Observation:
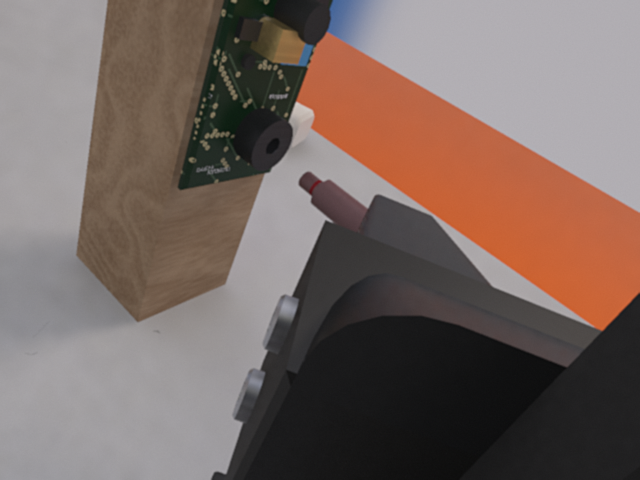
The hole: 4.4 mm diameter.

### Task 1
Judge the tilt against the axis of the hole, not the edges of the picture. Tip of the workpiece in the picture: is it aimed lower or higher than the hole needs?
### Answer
higher

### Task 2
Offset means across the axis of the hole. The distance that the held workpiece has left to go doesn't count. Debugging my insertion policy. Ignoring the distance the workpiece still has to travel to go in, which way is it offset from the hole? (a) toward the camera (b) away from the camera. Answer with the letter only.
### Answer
a

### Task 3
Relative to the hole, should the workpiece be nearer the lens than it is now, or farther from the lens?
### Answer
Farther

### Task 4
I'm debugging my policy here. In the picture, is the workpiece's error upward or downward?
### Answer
Downward

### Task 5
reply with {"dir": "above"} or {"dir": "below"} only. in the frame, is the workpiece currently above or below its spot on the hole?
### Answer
{"dir": "below"}

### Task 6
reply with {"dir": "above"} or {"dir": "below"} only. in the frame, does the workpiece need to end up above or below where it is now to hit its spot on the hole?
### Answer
{"dir": "above"}
